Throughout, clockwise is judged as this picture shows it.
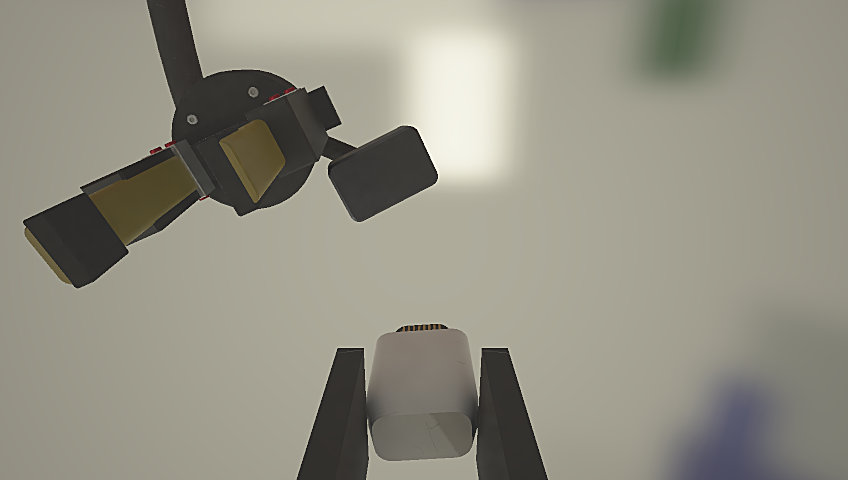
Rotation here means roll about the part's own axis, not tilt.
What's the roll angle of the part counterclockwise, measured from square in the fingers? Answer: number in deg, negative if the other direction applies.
+4
